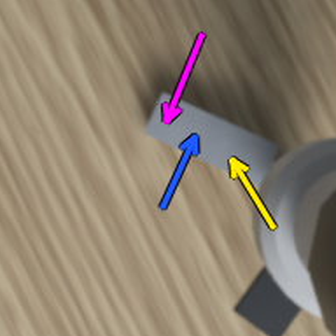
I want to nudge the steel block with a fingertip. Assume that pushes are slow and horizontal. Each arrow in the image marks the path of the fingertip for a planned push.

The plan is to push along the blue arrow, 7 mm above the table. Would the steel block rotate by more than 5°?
Yes.
